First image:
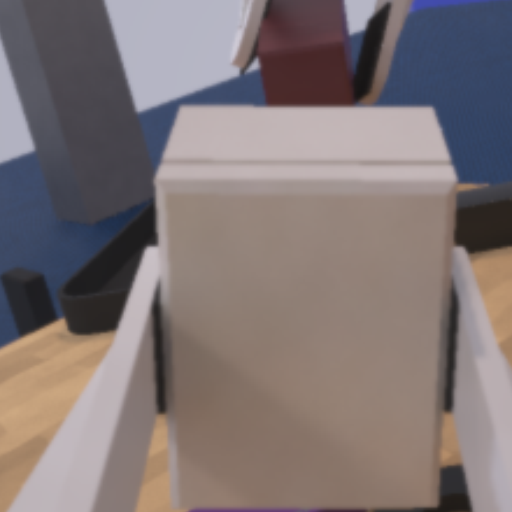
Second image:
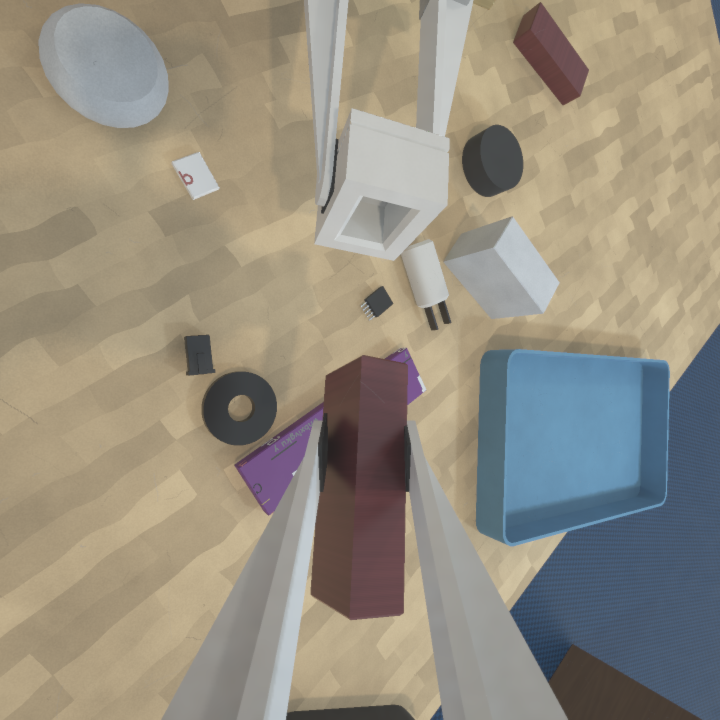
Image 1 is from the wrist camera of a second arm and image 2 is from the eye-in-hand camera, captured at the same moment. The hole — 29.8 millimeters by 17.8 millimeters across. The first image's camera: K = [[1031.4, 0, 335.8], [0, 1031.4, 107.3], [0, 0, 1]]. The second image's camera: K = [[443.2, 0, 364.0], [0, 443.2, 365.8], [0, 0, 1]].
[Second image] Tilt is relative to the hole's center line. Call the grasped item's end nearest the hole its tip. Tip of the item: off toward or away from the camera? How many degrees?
Away, 5°
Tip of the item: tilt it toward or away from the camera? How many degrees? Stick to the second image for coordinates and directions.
Toward, 5°
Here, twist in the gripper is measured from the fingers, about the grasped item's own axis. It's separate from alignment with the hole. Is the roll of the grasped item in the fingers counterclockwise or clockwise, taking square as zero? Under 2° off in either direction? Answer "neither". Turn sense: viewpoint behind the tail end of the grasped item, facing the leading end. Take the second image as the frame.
Clockwise
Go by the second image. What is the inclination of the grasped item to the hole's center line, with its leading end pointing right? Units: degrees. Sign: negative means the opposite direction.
-1
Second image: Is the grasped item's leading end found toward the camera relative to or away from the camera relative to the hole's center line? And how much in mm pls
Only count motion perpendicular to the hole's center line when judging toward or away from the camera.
2.4 mm toward
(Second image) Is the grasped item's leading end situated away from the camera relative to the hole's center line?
No
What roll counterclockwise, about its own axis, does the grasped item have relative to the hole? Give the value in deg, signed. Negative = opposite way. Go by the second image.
-9
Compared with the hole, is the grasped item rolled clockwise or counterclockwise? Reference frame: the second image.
Clockwise
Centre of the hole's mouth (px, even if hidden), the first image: (306, 257)
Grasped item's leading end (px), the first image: (311, 116)
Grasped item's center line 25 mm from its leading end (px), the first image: (311, 68)
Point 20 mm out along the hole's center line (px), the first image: (306, 200)
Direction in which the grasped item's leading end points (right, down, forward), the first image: [0.02, 0.41, -0.91]
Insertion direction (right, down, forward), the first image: [0.02, 0.34, -0.94]
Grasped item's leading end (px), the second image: (364, 368)
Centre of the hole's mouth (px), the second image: (373, 226)
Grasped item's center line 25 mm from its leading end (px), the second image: (361, 442)
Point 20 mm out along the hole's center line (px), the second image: (370, 277)
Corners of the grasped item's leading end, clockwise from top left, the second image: (328, 373), (362, 354), (405, 363), (365, 379)
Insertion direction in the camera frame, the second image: [0.06, -0.98, 0.20]
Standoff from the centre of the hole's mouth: 54.1 mm
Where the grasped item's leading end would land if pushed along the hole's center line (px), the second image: (374, 223)
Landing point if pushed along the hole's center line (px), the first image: (311, 243)
